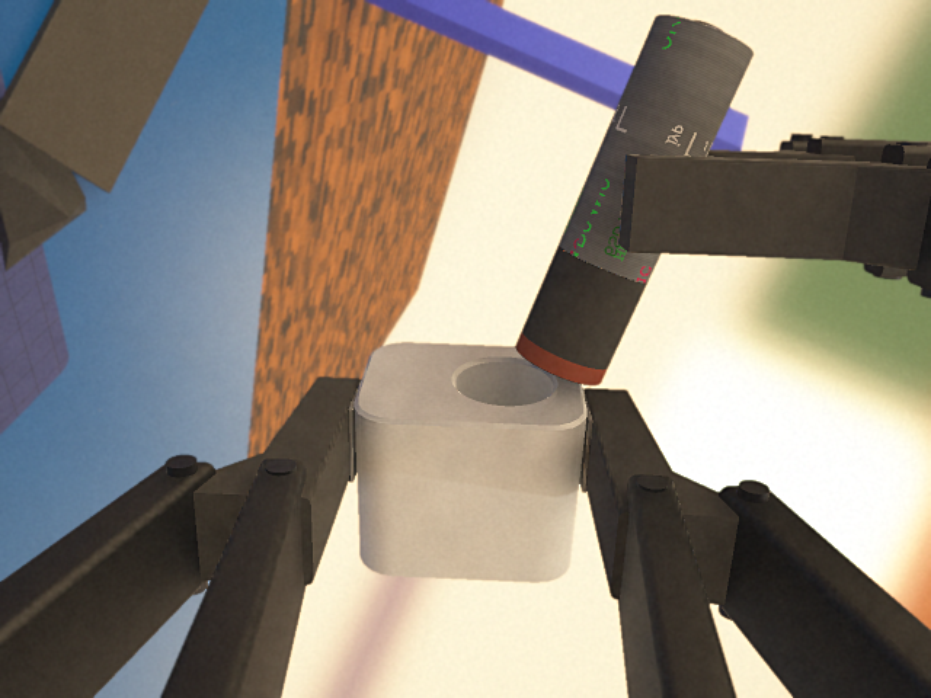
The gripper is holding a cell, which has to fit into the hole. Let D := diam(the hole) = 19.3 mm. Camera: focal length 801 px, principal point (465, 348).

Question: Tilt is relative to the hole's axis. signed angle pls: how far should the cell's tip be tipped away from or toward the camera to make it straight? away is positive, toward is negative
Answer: +11°
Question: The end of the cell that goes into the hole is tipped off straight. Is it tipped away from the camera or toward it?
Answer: toward
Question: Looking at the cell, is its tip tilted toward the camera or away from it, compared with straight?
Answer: toward
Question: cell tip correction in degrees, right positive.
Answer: 19
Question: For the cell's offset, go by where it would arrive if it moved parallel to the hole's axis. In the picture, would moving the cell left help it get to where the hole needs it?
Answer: Yes
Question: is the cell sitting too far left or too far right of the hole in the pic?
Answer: too far right
